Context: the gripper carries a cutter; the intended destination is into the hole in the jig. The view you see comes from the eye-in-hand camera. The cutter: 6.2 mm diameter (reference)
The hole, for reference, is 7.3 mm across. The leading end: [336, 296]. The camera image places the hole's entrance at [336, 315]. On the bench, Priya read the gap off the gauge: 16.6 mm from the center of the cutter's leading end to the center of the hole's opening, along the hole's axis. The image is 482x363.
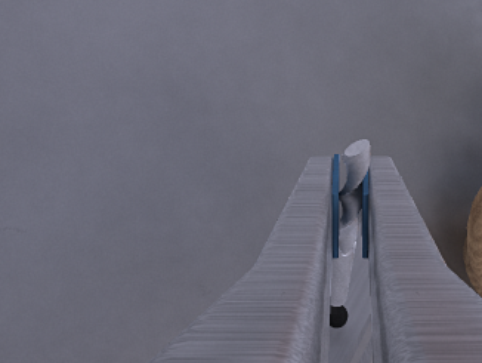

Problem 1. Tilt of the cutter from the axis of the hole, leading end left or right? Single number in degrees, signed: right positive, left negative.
-2

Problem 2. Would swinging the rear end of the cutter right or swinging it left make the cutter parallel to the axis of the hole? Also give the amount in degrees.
2° left

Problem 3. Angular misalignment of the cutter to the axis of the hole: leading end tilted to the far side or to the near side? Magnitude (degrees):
1° to the near side

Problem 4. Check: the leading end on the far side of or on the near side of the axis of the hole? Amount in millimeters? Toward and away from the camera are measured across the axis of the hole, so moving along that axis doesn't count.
0.3 mm to the near side
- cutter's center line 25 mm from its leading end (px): [341, 258]
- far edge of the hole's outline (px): [337, 303]
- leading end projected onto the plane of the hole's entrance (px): [335, 316]
